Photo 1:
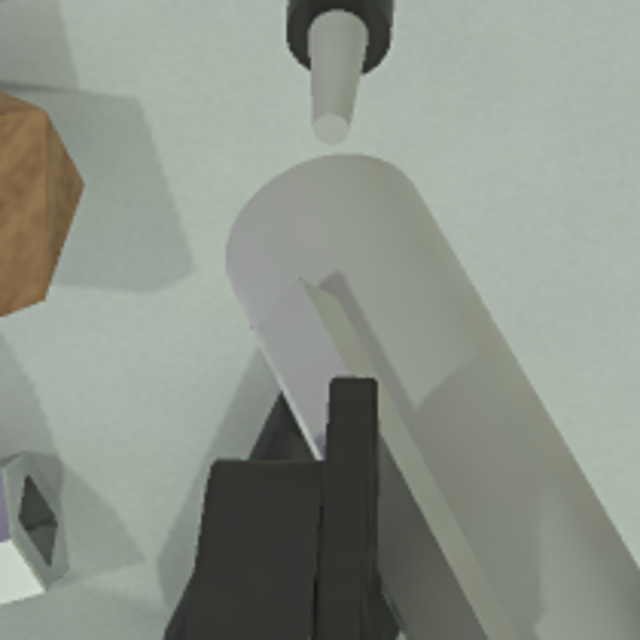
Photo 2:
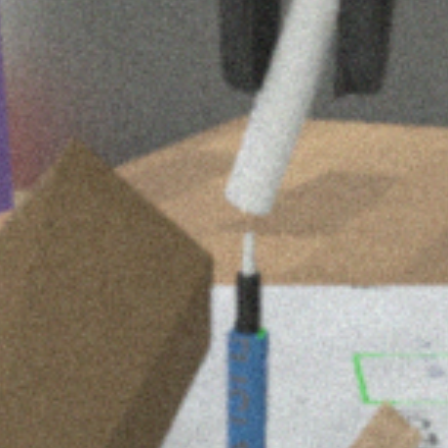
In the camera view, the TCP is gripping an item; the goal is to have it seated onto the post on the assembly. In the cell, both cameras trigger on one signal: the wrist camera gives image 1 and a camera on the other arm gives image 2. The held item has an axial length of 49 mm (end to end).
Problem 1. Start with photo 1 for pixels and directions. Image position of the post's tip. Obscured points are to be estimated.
[331, 129]
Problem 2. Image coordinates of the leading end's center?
[324, 237]
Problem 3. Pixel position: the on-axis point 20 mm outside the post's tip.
[311, 376]
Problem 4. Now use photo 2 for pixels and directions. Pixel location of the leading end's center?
[247, 203]
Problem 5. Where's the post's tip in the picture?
[249, 233]
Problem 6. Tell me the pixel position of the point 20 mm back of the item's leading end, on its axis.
[280, 113]
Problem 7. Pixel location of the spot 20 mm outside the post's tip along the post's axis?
[250, 137]
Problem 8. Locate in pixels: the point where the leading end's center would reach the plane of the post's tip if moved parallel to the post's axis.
[246, 235]
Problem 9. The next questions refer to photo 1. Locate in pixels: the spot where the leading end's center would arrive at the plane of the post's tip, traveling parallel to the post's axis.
[330, 159]
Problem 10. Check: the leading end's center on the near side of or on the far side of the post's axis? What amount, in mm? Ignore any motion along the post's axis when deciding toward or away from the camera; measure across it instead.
2 mm to the far side
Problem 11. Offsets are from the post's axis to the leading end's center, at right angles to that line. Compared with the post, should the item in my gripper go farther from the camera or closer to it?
It should go closer to the camera.
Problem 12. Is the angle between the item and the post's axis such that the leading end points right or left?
left
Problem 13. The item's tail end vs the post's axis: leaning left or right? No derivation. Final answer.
right
